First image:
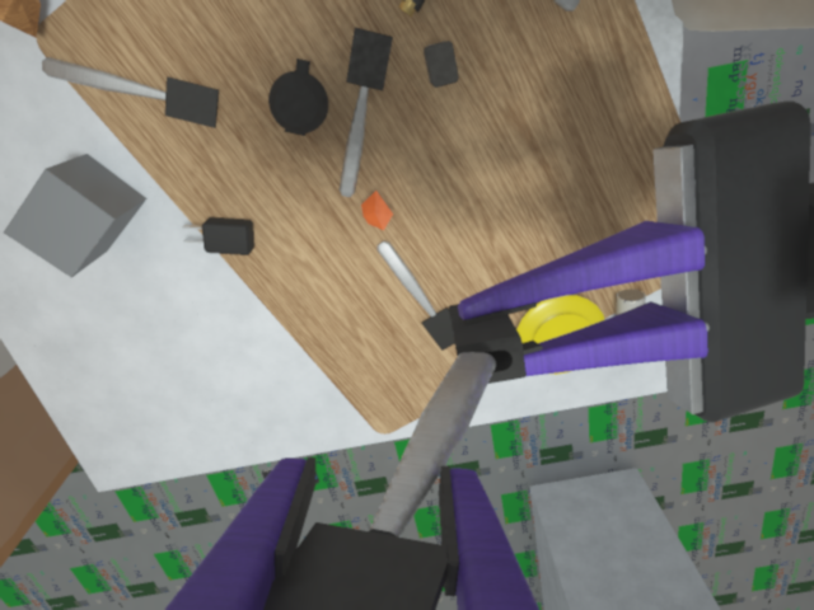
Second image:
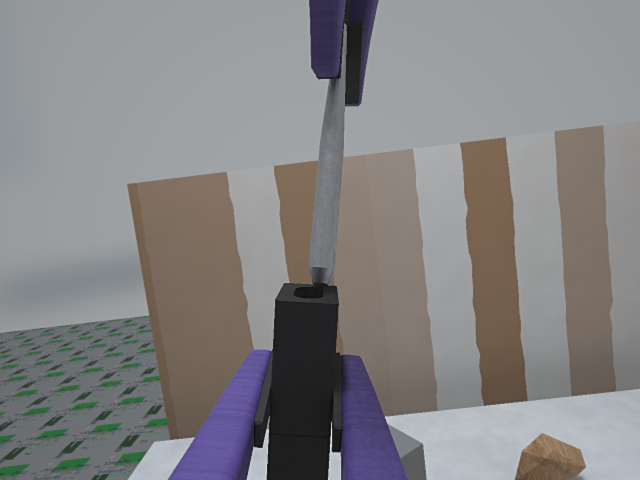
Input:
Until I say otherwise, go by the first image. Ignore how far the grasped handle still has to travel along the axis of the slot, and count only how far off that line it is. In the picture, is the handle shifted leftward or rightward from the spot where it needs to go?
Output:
It's shifted leftward.
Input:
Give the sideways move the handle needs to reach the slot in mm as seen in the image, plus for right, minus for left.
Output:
+4.2 mm
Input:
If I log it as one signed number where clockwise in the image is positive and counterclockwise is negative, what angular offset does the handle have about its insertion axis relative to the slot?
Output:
6°
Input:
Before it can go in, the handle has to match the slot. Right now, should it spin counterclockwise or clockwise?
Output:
counterclockwise
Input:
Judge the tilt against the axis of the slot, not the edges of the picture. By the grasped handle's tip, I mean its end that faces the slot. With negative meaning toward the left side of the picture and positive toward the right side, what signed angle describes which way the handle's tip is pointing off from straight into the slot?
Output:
+18°
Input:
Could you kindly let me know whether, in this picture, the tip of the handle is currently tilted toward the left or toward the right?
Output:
The tip is tilted toward the right.
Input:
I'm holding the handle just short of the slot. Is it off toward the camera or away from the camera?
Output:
It's off toward the camera.
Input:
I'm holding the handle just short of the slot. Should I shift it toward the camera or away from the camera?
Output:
I should shift it away from the camera.
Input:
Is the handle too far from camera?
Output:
No
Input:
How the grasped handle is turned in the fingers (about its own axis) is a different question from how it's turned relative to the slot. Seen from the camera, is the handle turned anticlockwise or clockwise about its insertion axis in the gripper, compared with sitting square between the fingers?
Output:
Anticlockwise
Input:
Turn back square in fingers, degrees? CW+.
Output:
+10°
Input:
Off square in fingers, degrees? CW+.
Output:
-10°
